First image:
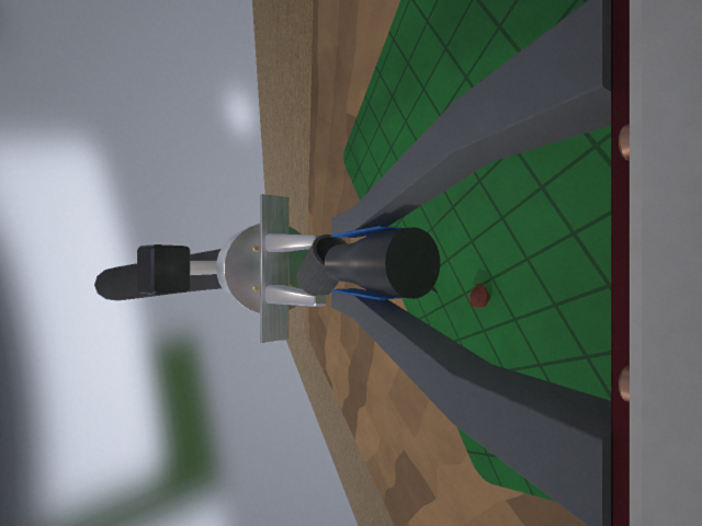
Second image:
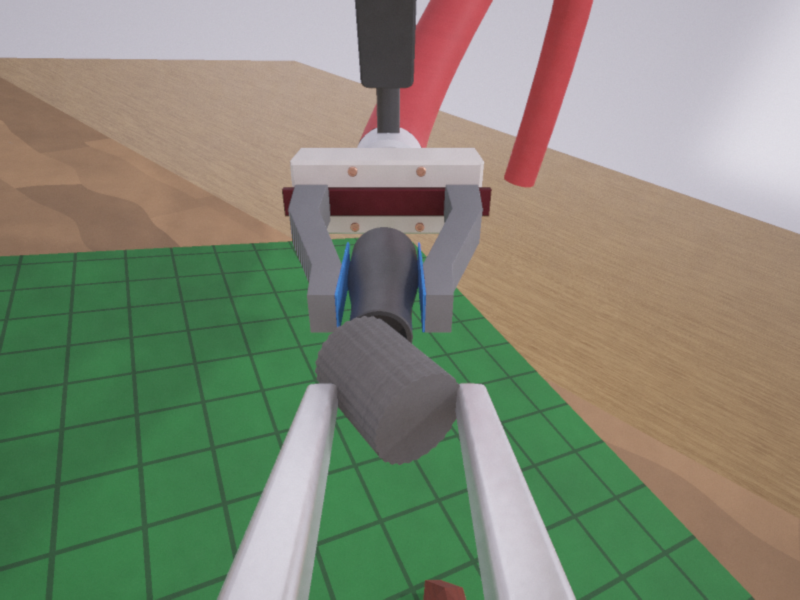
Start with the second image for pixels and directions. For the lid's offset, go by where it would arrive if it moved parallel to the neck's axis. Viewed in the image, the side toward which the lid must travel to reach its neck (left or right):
Right

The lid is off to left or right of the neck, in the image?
Left

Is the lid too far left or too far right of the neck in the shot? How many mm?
Left, 6.2 mm

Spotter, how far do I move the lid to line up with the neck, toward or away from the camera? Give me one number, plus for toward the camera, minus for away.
+0.8 mm

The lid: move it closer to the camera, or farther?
Closer

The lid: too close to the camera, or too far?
Too far

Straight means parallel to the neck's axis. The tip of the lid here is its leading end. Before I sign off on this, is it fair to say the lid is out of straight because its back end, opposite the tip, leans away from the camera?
No

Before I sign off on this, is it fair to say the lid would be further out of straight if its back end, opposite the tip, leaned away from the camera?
No

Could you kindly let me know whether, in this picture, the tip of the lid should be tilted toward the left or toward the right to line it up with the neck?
The tip should be tilted toward the right.

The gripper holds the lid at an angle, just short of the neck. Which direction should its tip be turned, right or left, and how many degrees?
Right, 34 degrees

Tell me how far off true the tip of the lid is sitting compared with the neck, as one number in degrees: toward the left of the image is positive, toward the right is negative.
34°
